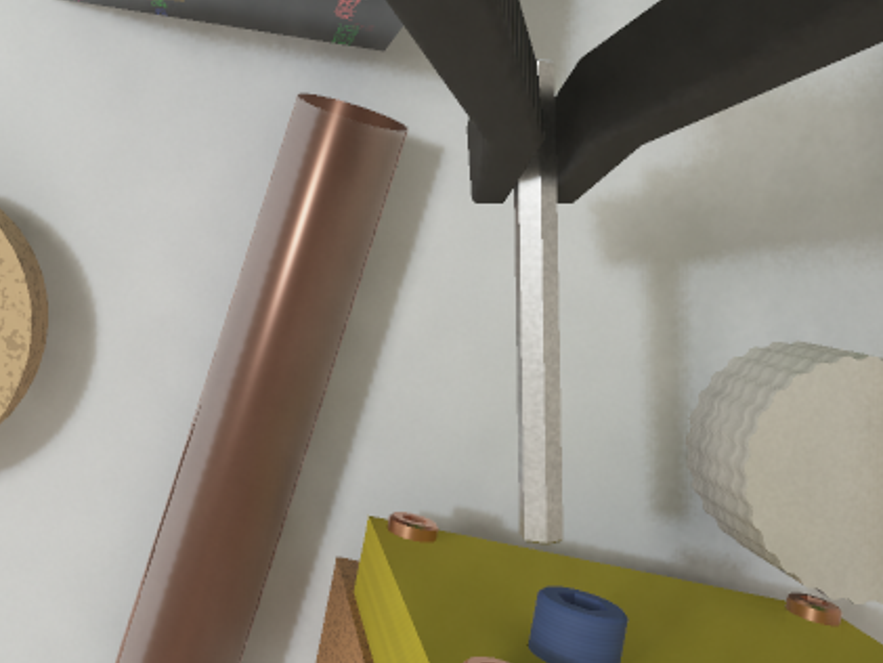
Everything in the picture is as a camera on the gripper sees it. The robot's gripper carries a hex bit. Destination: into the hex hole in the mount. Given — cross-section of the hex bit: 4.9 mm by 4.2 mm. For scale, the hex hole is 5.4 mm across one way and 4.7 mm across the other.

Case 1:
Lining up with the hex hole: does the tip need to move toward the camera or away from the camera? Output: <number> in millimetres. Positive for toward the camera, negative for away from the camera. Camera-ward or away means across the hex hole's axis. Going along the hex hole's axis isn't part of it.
4.1
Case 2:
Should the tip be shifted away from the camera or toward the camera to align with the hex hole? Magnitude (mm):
Toward, 4.1 mm
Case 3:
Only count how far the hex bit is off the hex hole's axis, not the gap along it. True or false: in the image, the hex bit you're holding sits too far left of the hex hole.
True
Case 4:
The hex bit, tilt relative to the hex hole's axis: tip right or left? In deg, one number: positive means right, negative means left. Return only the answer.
11
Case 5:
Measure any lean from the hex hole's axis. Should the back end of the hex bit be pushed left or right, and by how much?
Right, 11°
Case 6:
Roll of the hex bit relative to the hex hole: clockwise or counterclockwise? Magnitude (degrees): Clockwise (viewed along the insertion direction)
Clockwise, 1°
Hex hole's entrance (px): [583, 601]
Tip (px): [541, 539]
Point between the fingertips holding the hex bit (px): [520, 163]
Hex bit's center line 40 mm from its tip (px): [535, 177]
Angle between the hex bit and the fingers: 74°
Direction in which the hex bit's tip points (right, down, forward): [0.00, 1.00, -0.07]
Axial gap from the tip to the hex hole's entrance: 4.2 mm
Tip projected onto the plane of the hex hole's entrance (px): [534, 577]
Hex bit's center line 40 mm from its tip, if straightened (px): [606, 184]
